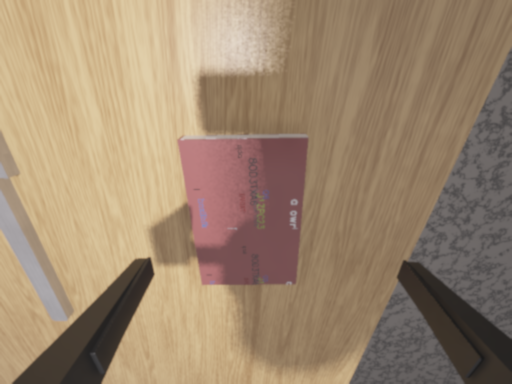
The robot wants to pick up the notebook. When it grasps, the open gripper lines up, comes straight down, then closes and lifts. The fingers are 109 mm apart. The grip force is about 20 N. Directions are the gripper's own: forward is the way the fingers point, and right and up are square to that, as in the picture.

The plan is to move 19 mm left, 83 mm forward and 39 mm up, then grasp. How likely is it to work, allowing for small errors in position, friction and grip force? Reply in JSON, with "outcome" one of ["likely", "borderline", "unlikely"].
{"outcome": "borderline"}

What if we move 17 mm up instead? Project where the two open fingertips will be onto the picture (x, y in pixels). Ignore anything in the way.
[145, 234] and [411, 238]

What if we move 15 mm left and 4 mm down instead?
[122, 271] and [364, 275]

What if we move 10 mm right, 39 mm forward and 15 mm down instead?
[198, 237] and [373, 239]

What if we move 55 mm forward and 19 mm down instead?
[190, 227] and [347, 229]
